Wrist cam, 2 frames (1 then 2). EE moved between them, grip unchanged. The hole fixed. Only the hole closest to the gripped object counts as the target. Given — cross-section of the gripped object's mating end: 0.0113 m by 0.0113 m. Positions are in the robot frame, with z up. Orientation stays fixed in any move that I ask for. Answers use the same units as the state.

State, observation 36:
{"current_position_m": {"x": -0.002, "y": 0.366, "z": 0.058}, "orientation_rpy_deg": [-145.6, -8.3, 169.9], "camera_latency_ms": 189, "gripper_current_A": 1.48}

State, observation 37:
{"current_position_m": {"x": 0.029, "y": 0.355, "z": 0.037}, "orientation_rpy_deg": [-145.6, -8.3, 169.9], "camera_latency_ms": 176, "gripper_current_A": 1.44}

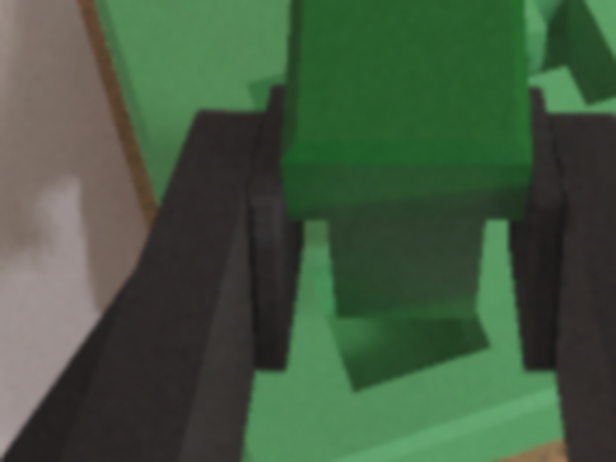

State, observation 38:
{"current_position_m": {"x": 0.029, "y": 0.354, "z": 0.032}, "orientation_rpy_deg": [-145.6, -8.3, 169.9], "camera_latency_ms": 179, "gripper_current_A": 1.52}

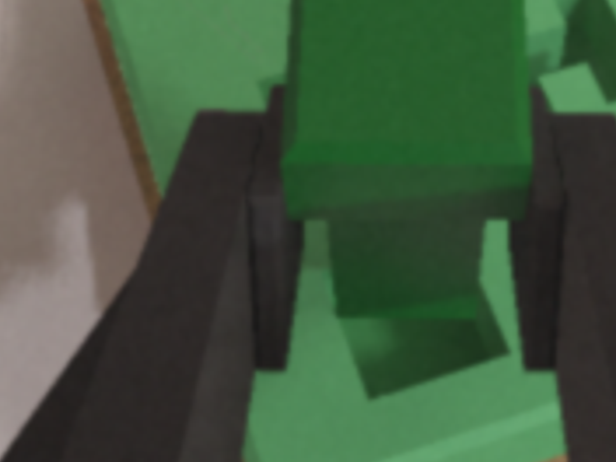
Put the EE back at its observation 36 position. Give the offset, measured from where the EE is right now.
{"x": -0.031, "y": 0.012, "z": 0.026}
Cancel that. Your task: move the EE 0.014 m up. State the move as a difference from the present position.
{"x": 0.000, "y": 0.000, "z": 0.014}
